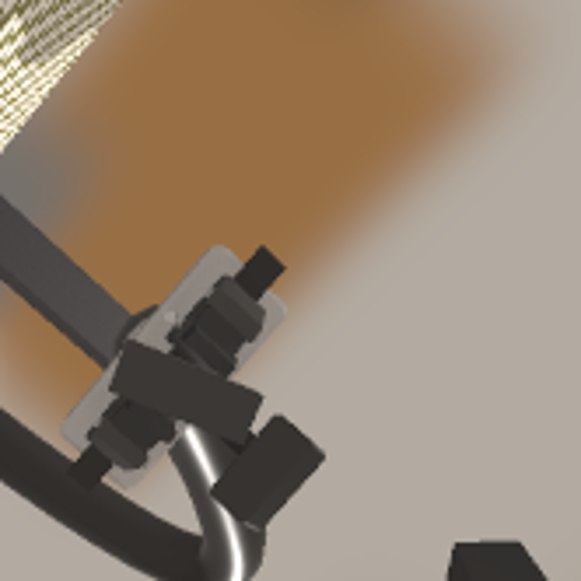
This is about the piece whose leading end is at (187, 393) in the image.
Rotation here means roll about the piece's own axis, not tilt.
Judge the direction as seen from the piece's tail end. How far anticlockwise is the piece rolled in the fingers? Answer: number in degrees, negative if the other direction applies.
-19
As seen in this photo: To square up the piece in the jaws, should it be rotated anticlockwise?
No
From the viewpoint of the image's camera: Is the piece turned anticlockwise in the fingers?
Yes
